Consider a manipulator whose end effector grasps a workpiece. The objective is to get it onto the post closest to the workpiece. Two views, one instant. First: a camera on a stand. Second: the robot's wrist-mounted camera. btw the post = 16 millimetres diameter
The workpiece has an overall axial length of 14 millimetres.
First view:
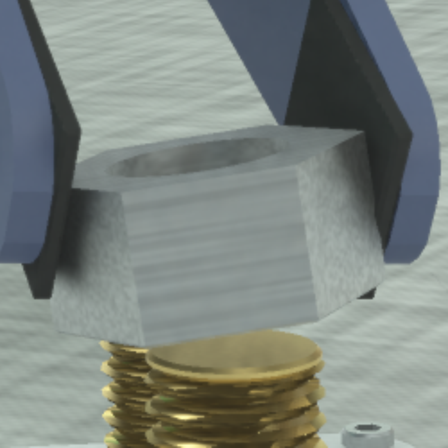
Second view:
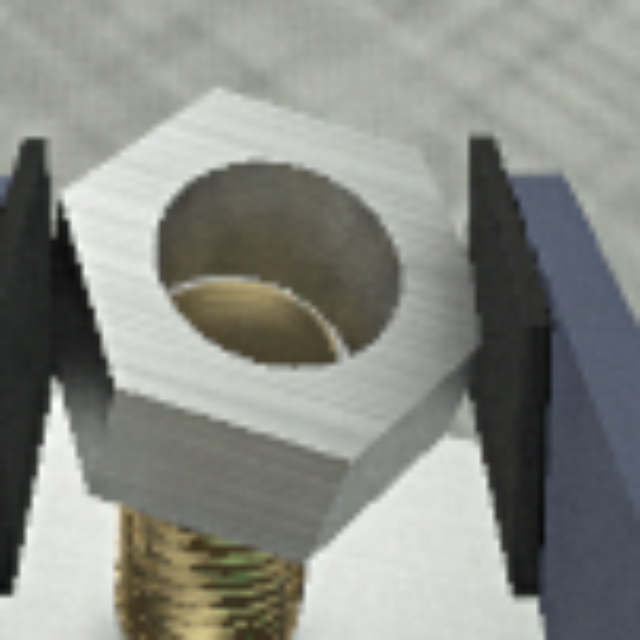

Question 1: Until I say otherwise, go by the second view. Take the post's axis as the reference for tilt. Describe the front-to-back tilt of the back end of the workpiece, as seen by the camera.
Leaning toward the camera
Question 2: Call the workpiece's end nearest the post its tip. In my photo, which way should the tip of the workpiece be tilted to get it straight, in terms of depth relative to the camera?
Toward the camera
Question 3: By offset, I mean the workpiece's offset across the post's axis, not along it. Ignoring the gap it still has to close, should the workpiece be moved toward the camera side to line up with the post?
No
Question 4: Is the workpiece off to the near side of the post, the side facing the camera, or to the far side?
near
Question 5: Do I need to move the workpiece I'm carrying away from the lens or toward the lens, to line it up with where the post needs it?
I need to move it away from the lens.
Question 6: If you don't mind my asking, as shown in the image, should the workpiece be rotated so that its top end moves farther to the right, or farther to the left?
Its top end should move 6.7° farther to the left.
